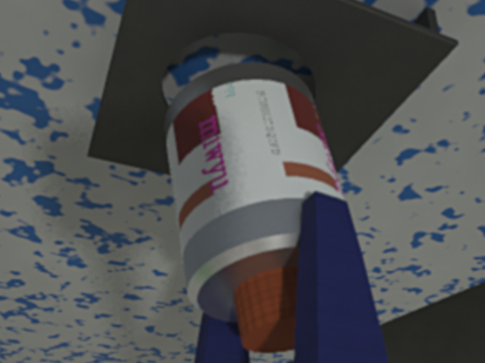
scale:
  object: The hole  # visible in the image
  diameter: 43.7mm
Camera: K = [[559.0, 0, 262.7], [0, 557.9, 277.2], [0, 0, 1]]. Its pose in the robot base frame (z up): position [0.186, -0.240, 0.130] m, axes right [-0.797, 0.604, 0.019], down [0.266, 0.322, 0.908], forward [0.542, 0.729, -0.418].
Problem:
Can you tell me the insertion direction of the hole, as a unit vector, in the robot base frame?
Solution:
[0.00, 0.00, -1.00]
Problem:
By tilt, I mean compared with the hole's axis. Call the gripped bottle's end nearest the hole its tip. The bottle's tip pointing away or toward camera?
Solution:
away
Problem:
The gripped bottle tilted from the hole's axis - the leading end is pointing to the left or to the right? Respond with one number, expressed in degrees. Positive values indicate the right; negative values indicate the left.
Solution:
-9
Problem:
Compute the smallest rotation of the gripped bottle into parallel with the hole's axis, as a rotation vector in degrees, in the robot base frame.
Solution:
[4, 9, 0]
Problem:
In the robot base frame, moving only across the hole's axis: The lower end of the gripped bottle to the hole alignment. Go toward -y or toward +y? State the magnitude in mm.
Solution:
-y, 0.2 mm
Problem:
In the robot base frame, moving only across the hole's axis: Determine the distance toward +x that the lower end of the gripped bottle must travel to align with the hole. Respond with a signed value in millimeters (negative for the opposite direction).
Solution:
-0.1
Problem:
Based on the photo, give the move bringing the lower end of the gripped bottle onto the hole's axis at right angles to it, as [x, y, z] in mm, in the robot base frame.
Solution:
[-0.1, -0.2, 0.0]
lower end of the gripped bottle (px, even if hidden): (239, 118)
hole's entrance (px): (239, 94)
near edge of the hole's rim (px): (239, 32)
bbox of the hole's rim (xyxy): [162, 32, 315, 143]
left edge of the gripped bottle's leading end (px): (171, 125)
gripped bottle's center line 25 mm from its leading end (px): (255, 189)
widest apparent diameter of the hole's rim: 154 px
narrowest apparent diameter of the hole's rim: 110 px
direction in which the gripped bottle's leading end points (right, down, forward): [-0.18, -0.87, 0.45]
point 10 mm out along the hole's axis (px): (239, 122)
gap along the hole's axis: 8.3 mm
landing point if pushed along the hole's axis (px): (239, 95)
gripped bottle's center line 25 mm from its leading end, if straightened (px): (239, 193)
